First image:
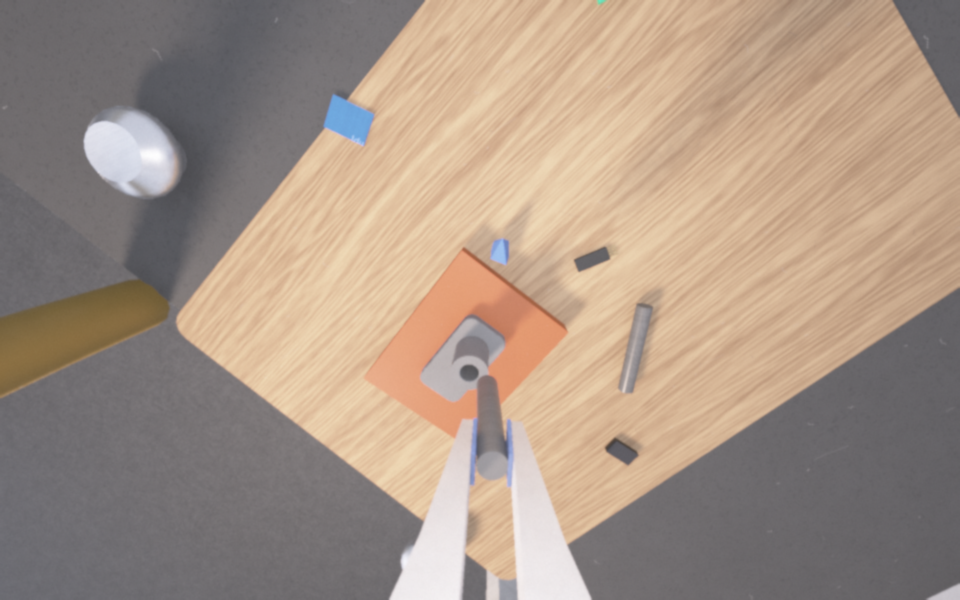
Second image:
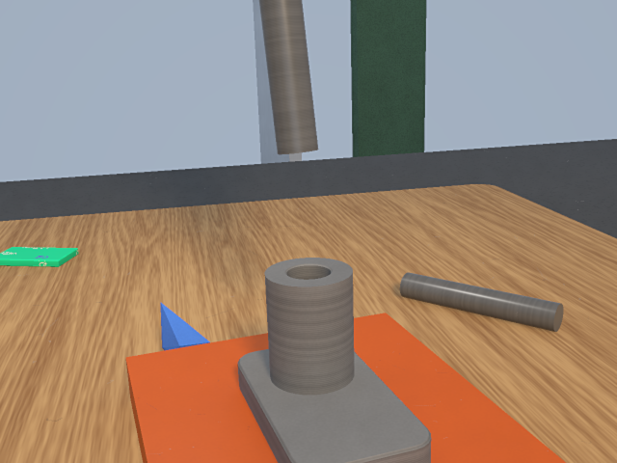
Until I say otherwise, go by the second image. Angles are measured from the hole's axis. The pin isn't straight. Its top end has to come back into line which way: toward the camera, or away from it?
toward
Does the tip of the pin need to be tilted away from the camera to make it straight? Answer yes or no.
yes
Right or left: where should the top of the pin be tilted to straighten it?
right
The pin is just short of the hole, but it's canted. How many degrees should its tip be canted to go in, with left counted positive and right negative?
+5°
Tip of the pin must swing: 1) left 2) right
1
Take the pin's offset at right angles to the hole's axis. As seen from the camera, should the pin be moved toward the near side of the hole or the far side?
near
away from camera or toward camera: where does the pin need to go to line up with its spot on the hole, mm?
toward camera, 17.6 mm
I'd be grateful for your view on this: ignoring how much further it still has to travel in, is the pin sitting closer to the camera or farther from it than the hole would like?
farther
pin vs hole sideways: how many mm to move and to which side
2.1 mm, right
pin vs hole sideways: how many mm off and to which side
2.1 mm, left
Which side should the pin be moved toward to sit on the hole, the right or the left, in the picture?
right
